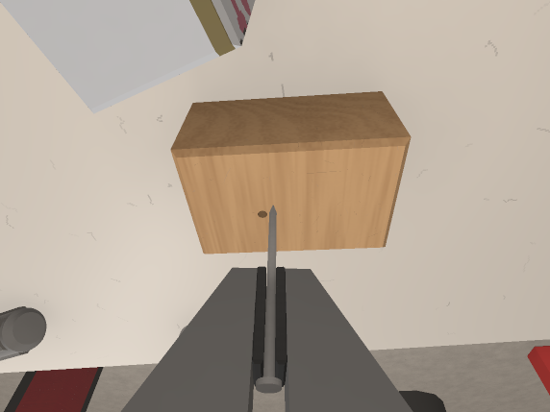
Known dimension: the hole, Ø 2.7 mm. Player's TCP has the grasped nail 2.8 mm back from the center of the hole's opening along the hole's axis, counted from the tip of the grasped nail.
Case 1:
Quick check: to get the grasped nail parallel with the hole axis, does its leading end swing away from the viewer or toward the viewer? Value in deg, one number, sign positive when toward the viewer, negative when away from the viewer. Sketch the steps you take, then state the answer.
If it were straight, the grasped nail would be seen about 42° from end-on
It's seen about 42° from end-on
Its rear end leans 42 - 42 = 0°
Answer: 0
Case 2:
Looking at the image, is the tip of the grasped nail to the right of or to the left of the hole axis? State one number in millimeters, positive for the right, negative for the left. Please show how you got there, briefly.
Leading end at (273, 205), hole at (262, 214)
Gap along the axis ≈ 2.8 mm
Pushed straight in, it lands at (273, 198)
Its miss has a component of 10.2 px to the right
Scale that way ≈ 3.58 px/mm
Offset = 10.2 / 3.58 = 2.8 mm
Answer: +2.8
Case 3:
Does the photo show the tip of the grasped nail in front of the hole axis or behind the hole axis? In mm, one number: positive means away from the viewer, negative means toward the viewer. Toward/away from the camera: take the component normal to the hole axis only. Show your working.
Leading end at (273, 205), hole at (262, 214)
Gap along the axis ≈ 2.8 mm
Pushed straight in, it lands at (273, 198)
Its miss has a component of 16.1 px toward the viewer
Scale that way ≈ 2.66 px/mm
Offset = 16.1 / 2.66 = 6.1 mm
Answer: -6.1
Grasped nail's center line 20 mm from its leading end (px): (271, 266)
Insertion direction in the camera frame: [0.01, -0.64, 0.76]
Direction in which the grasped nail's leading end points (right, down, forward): [0.01, -0.64, 0.77]
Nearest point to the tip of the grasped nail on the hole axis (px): (262, 221)
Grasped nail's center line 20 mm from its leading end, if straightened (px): (272, 266)
